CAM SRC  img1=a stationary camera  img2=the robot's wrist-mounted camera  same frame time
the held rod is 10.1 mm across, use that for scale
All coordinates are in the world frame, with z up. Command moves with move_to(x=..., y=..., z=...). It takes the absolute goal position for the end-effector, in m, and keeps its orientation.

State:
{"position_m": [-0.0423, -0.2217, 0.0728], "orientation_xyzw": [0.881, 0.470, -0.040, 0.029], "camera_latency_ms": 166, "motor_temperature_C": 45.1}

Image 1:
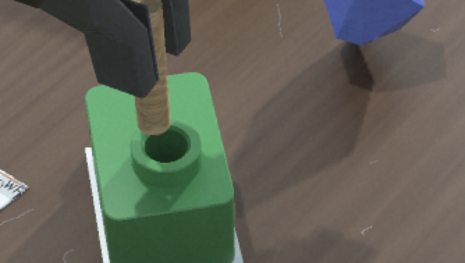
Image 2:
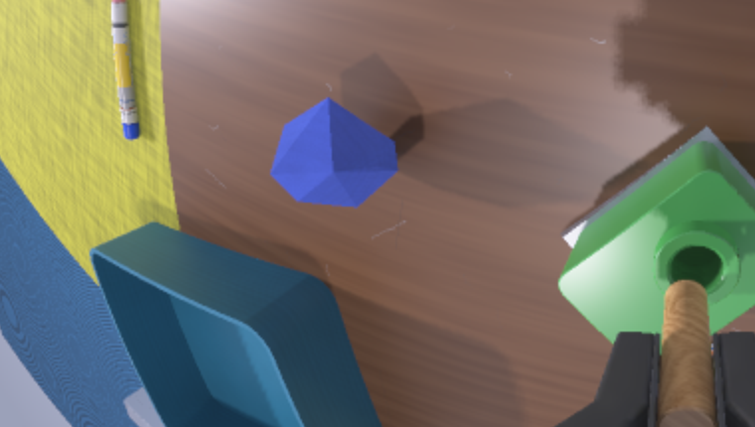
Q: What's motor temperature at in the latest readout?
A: 45.1 C
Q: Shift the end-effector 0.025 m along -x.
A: move_to(x=-0.0673, y=-0.2217, z=0.0728)
